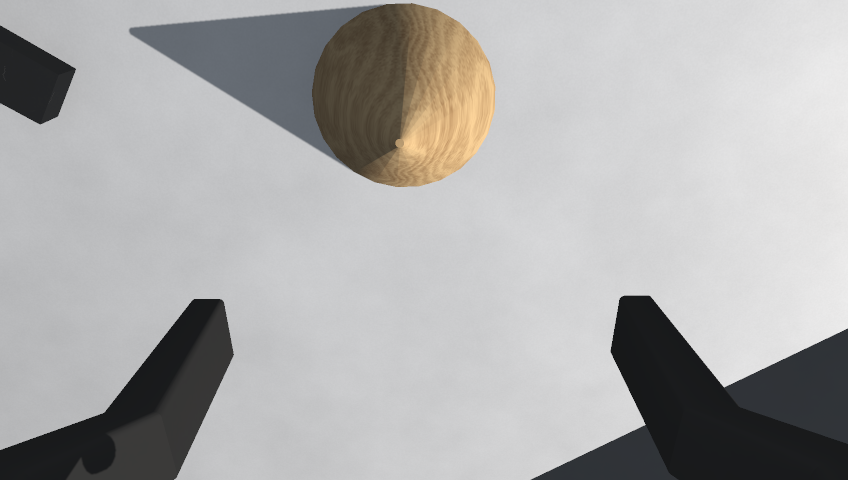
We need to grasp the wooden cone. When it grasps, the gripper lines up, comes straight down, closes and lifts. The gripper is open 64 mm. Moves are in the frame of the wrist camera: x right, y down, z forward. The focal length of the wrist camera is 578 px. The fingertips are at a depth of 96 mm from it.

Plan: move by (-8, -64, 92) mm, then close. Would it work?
No.

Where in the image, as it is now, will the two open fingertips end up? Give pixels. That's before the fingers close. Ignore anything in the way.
(298, 87) and (495, 85)
